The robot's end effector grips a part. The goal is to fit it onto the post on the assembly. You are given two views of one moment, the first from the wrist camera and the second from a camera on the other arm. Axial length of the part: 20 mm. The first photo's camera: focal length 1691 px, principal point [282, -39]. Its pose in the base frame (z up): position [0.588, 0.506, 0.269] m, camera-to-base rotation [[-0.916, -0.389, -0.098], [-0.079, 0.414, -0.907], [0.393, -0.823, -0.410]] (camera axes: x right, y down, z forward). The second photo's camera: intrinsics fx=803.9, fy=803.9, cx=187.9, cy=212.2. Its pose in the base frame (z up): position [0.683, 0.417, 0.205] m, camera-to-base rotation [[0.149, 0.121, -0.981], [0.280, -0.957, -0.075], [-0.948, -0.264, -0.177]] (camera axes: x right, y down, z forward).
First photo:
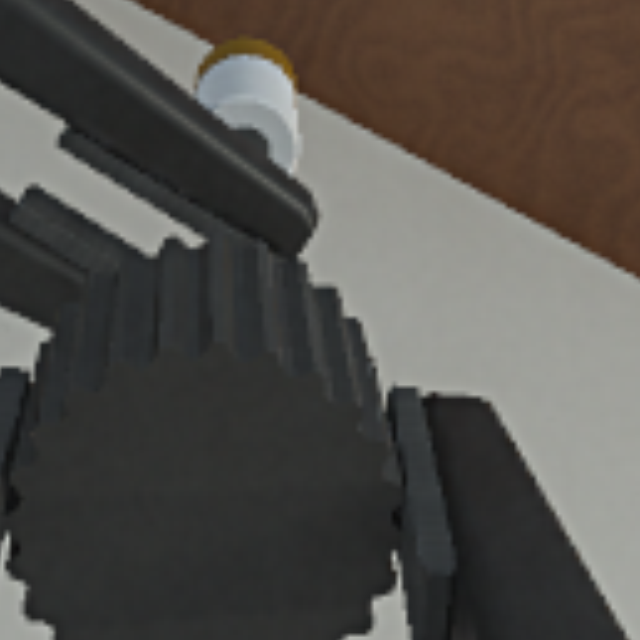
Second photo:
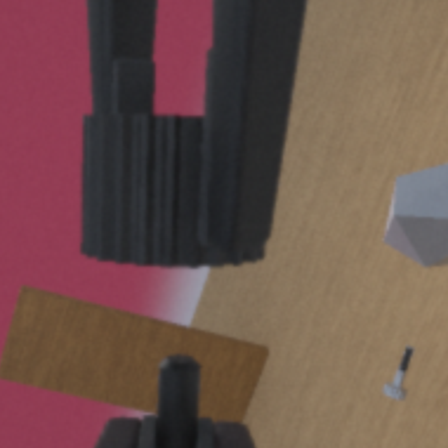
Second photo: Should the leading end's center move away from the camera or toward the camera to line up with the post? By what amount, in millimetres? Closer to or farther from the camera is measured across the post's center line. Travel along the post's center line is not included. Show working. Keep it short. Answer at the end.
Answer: The second photo: leading end at [173, 253], post at [180, 358]
The first photo: leading end at [204, 396], post at [241, 348]
Let g be the gap along the axis, d the offset away from the second photo's camera, and s the offset to the right in the second photo
s ≈ -1.8 mm
In the second photo it looks 15.1 mm out along the axis: 0.96 g + 0.29 d = 15.1
In the first photo it looks -2.8 mm across the axis (right is positive): 0.86 d - 0.52 s = -2.8
Solving: g = 17.0 mm, d = -4.3 mm
Answer: 4.3 mm away
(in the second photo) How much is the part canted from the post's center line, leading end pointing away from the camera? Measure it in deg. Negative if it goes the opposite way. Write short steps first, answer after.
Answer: If it were straight, the part would be seen about 80° from end-on
It's seen about 82° from end-on
Its rear end leans 82 - 80 = 2° away from the camera, so its leading end points toward the camera
Answer: -2
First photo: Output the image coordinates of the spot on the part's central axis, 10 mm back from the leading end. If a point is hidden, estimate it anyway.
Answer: [205, 459]
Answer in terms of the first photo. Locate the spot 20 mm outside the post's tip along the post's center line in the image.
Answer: [240, 459]
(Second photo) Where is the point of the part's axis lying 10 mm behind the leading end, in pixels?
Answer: [174, 185]
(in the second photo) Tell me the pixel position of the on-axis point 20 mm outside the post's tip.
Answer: [186, 230]
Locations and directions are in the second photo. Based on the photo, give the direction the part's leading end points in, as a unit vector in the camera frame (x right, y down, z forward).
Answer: [-0.03, 1.00, 0.09]
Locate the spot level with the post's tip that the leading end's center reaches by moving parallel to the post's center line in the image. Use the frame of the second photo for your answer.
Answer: [168, 366]
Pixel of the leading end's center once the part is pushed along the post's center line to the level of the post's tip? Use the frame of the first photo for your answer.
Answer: [210, 308]
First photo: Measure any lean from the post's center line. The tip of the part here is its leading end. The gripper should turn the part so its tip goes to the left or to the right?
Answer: So the tip goes to the right.
